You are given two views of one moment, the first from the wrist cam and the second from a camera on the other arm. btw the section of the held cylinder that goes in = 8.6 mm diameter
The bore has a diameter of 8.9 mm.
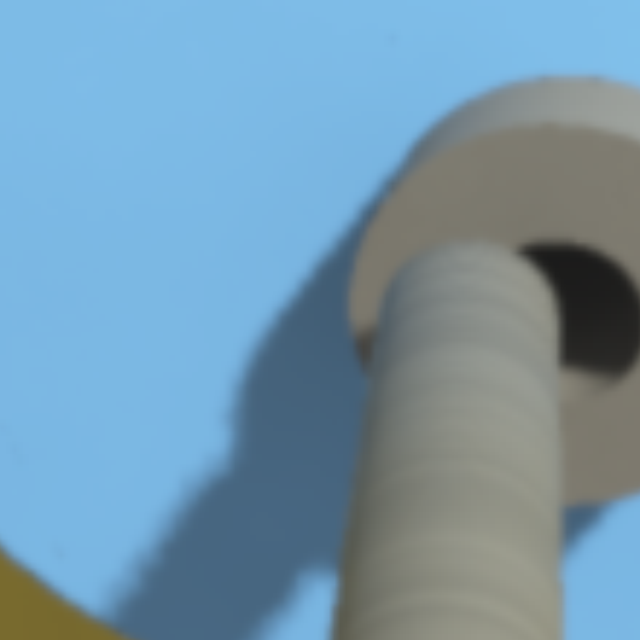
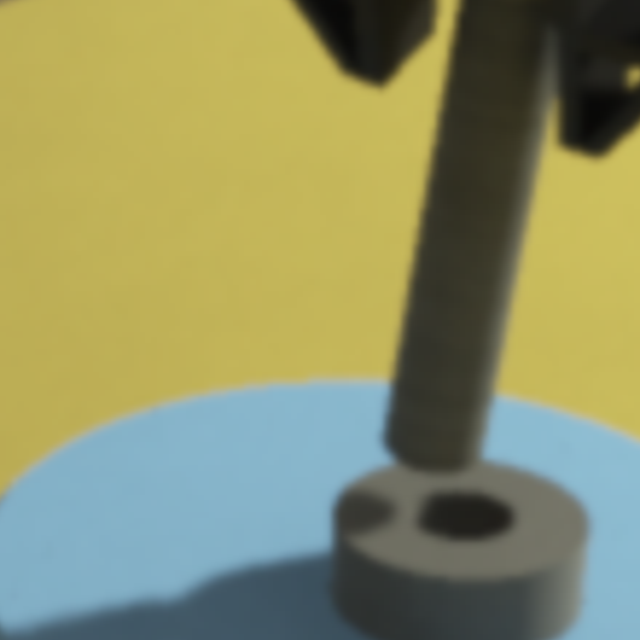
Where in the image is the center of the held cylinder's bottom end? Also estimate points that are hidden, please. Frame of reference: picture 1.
(468, 318)
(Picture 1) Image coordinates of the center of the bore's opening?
(559, 321)
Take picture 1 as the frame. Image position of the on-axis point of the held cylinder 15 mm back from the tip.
(458, 466)
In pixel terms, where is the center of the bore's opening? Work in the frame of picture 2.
(461, 515)
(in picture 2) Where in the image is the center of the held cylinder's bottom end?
(431, 451)
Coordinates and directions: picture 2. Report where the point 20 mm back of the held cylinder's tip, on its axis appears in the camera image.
(471, 232)
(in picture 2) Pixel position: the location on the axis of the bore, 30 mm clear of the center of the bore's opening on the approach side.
(485, 170)
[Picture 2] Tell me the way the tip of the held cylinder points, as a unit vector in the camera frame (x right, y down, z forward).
[-0.15, 0.79, 0.59]
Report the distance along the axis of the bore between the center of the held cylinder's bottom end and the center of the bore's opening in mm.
4 mm
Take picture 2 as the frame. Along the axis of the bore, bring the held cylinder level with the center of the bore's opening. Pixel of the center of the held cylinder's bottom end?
(428, 494)
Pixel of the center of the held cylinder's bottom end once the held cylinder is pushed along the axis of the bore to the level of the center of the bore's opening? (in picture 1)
(479, 284)
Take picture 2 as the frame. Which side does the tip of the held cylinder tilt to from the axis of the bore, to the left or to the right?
Left
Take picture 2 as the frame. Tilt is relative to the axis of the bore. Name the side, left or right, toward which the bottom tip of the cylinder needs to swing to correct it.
right
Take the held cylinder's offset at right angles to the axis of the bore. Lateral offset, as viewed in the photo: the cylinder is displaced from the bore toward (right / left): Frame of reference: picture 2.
Left
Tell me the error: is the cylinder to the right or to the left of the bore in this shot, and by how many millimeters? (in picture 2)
To the left, 3 millimeters
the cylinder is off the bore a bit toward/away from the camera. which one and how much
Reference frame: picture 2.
away, 3 mm
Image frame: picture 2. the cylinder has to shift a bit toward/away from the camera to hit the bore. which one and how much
toward, 3 mm
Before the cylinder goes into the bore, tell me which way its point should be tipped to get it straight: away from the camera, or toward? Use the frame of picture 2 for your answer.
Toward
